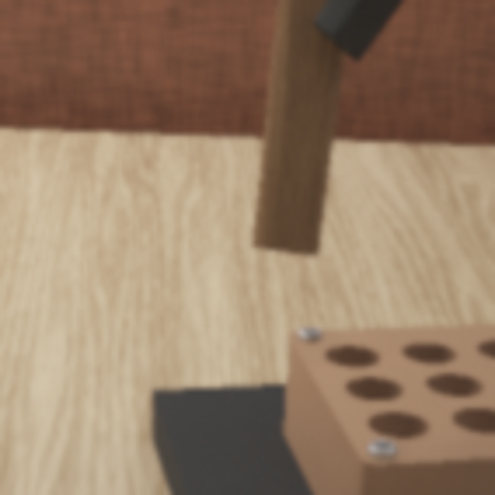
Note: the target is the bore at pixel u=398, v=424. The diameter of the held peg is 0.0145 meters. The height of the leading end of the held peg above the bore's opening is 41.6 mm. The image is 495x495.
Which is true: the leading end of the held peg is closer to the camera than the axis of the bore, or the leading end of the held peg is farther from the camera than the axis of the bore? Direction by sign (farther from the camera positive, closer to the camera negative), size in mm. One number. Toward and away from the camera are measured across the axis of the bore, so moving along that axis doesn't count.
-7
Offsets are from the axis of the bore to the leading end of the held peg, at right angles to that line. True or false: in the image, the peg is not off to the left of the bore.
False
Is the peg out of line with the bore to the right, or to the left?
left
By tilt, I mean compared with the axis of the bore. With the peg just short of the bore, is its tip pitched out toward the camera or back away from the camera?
Out toward the camera
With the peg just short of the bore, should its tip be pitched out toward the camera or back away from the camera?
Back away from the camera
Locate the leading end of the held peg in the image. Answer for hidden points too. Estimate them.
x=285, y=251
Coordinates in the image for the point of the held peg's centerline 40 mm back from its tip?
x=309, y=50
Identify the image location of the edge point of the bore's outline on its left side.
x=366, y=422
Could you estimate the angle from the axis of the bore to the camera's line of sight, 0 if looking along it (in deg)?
65.5 degrees
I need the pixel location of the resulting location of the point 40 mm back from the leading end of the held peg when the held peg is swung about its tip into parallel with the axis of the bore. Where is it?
x=292, y=51
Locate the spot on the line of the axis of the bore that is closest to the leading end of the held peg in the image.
x=413, y=249
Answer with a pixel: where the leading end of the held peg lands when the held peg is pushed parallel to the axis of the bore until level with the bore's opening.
x=278, y=430
